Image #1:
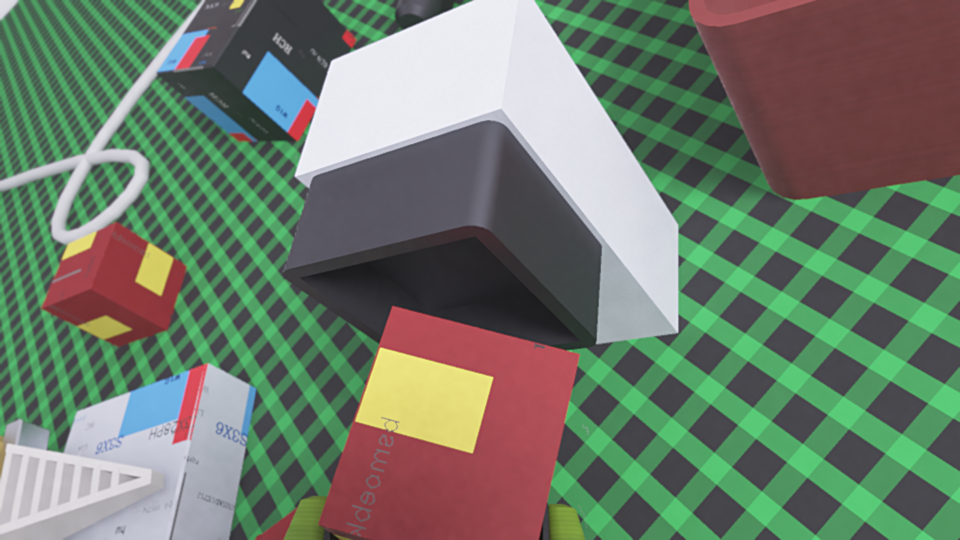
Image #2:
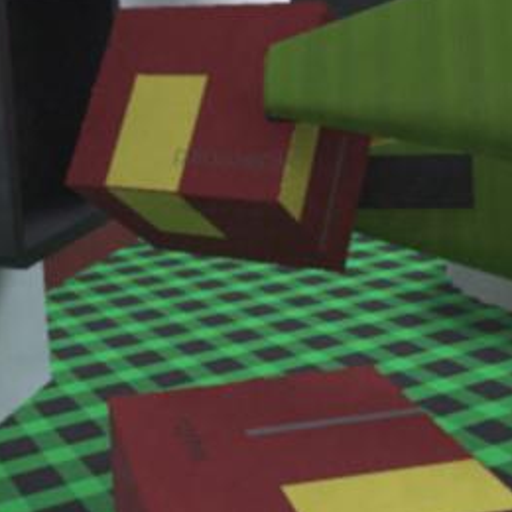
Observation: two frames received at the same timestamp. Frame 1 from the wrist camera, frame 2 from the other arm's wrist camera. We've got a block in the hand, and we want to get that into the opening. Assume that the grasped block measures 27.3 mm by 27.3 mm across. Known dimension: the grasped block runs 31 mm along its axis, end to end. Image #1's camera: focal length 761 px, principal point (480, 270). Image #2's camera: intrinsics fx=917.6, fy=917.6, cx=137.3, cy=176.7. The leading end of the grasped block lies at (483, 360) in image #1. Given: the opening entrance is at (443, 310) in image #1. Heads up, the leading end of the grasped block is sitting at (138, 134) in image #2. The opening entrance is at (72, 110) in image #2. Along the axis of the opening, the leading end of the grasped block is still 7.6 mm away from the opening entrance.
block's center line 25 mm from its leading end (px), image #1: (438, 520)
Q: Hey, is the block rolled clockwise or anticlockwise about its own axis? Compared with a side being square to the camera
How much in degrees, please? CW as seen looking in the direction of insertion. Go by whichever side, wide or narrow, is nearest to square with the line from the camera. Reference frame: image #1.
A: anticlockwise, 3.8 deg
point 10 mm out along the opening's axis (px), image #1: (433, 366)
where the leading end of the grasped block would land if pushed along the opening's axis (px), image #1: (489, 317)
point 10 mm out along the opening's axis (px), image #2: (135, 110)
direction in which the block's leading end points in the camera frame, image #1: [0.26, -0.87, 0.41]
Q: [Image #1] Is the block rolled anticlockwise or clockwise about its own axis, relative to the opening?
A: clockwise
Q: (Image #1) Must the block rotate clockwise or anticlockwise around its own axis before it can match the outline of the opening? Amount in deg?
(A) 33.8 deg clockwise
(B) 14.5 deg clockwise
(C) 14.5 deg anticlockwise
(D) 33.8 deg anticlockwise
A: D
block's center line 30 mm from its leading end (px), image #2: (328, 144)
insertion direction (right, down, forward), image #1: [0.13, -0.85, 0.51]
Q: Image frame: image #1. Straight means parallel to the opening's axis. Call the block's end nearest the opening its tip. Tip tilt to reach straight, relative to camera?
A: 6.1° away from the camera.
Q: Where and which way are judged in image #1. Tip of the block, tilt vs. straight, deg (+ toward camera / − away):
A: 6.1°
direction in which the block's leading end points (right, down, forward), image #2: [-0.85, -0.07, 0.52]
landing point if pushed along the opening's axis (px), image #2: (92, 134)
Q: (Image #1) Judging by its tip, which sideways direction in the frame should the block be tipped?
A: Left
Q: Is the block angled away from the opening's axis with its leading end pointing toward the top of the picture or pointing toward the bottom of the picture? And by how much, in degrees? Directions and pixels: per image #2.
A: up, 1.9 deg
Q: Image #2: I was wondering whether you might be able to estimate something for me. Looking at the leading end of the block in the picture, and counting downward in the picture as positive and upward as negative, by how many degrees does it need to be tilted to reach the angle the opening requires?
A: +1.9°
